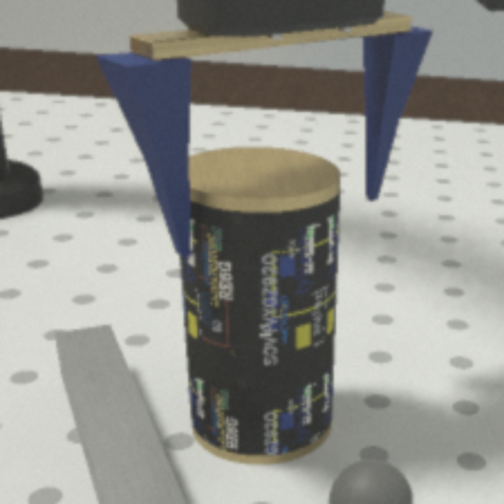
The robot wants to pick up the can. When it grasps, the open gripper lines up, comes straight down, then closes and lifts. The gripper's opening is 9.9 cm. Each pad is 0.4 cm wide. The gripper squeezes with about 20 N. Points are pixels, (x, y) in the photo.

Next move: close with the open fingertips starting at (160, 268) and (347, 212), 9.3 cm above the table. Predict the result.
It's held firmly, and lifts cleanly.
